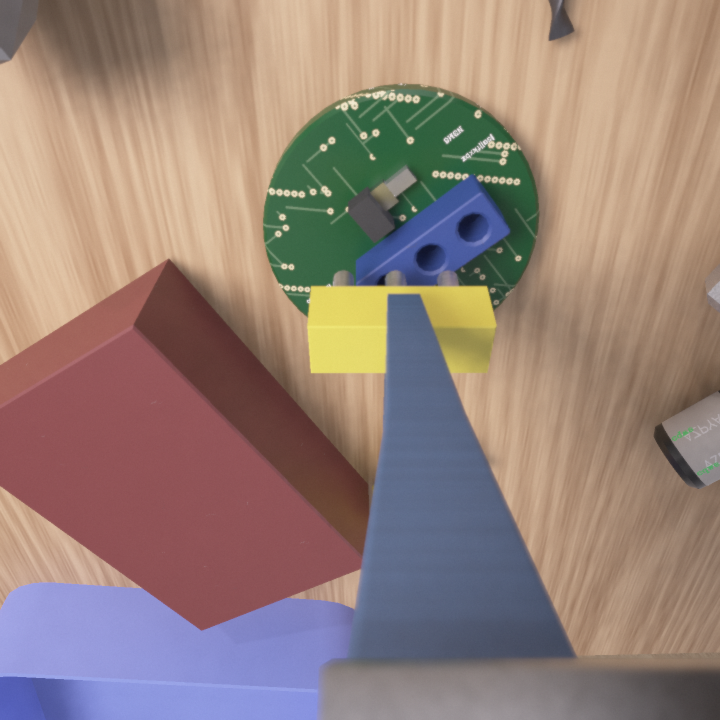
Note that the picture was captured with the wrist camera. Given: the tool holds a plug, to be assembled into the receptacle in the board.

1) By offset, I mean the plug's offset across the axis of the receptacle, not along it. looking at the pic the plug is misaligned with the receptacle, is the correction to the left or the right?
to the right
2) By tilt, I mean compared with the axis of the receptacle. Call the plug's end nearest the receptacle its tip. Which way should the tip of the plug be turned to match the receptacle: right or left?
Left
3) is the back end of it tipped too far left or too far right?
left
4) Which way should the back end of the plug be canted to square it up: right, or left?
It should be canted right.
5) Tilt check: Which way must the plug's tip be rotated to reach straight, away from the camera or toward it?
The tip must be rotated 7° away from the camera.
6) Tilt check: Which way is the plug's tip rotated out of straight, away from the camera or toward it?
The tip is rotated 7° toward the camera.
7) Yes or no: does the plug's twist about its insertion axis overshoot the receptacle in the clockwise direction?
Yes
